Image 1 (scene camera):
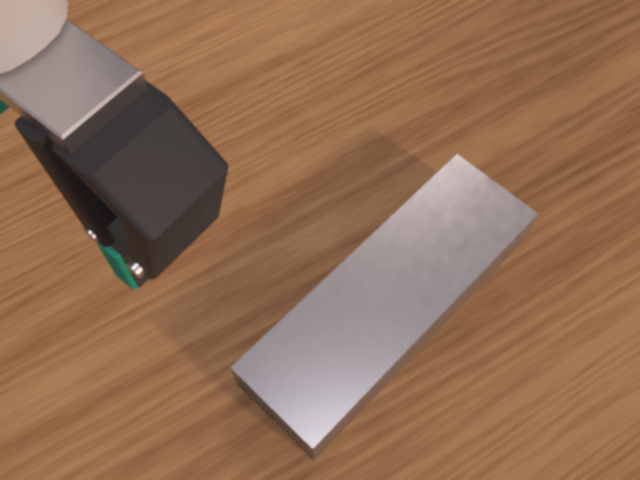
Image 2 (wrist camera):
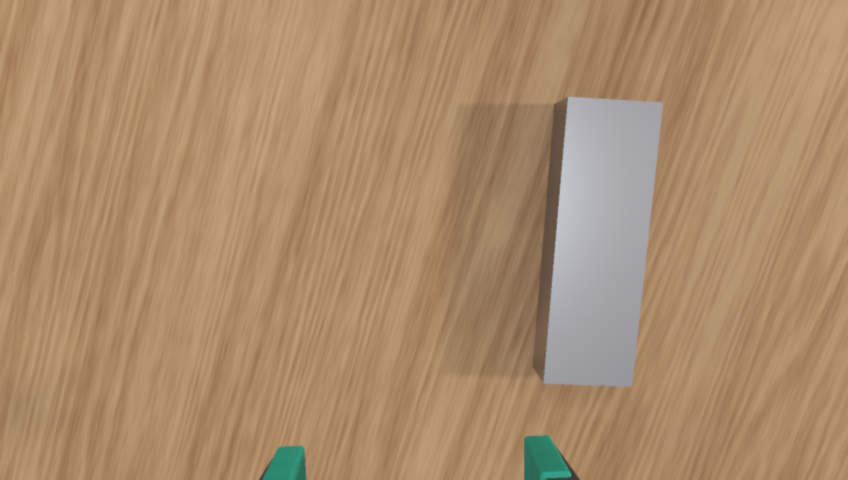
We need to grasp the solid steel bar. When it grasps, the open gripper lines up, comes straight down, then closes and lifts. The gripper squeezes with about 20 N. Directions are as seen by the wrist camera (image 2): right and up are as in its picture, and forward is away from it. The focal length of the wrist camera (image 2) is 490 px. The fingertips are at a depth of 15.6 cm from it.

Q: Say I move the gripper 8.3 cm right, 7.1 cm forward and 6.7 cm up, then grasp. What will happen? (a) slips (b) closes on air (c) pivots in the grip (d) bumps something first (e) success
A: e

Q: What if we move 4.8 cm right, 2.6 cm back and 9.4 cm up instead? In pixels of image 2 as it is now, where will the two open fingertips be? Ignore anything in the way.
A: [466, 170] and [723, 164]

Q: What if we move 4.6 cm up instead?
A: [306, 333] and [523, 325]
